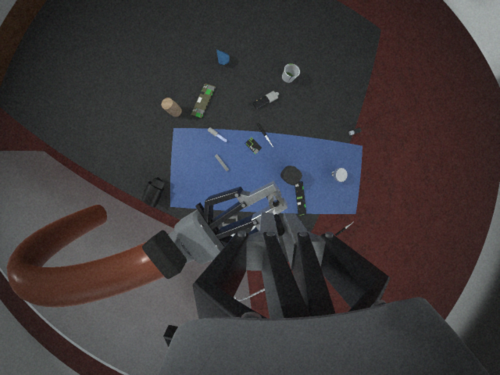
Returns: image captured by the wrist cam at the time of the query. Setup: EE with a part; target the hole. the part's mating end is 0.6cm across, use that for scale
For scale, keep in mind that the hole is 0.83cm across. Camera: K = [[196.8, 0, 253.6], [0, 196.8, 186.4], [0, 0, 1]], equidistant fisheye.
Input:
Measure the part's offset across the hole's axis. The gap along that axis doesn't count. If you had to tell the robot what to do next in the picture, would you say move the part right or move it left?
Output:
I'd say move it right.
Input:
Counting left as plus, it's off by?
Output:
4 mm
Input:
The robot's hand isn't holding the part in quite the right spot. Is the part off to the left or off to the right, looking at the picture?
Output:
It's off to the left.
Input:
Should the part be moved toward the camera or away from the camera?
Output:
toward the camera
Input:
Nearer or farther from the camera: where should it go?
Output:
nearer
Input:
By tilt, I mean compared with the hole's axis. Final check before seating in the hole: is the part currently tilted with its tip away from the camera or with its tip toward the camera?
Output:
It is tilted with its tip 7° away from the camera.
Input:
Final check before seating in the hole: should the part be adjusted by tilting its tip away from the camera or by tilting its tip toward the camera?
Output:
It should be adjusted by tilting its tip 7° toward the camera.
